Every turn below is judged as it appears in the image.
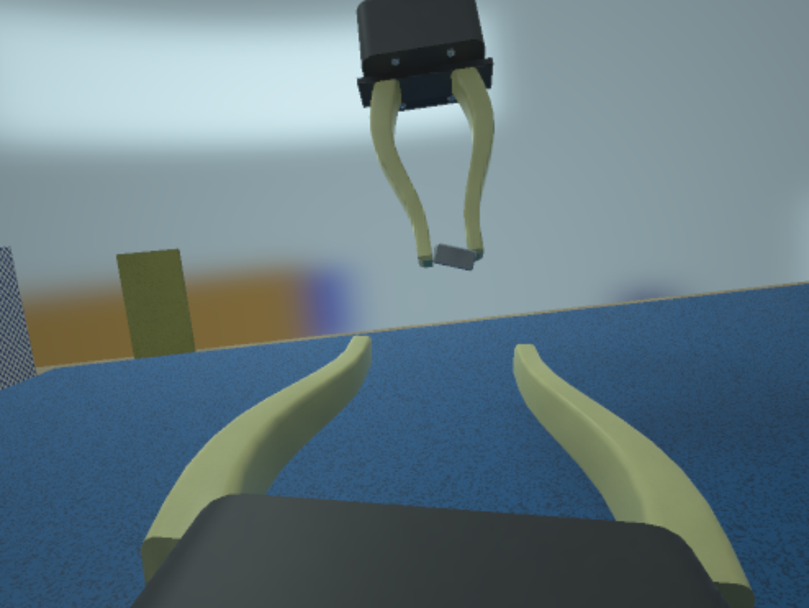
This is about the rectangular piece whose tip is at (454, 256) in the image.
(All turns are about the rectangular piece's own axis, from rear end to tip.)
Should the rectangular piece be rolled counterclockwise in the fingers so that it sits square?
yes
